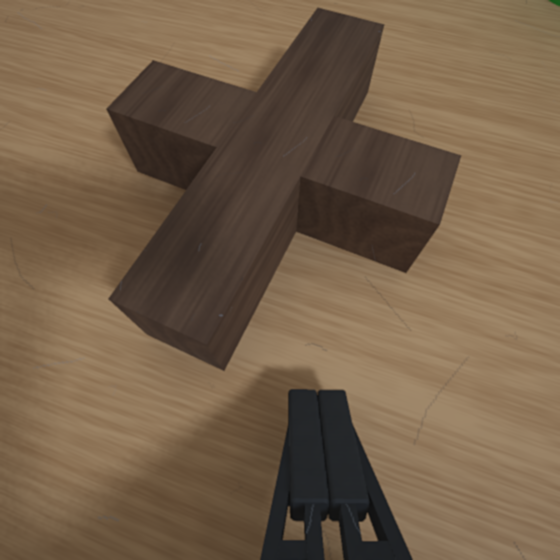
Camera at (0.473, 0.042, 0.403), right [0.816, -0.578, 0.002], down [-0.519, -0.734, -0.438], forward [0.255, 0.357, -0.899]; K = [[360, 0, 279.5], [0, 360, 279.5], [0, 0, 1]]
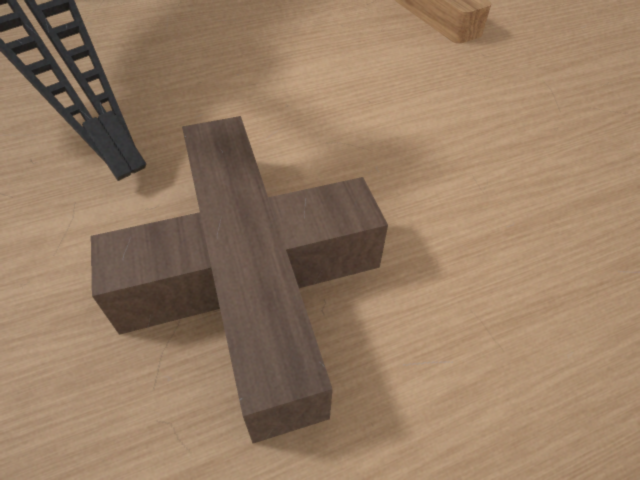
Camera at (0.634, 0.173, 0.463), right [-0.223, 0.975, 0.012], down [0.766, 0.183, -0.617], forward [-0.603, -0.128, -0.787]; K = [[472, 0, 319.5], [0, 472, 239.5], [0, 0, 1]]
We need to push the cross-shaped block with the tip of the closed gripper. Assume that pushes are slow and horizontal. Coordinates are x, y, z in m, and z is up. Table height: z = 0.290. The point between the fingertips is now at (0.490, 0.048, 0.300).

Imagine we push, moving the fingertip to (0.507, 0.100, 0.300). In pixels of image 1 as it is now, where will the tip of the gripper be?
(260, 235)

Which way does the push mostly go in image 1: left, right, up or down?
up

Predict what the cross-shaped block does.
It slides, and turns clockwise by about 10° (seen from above).
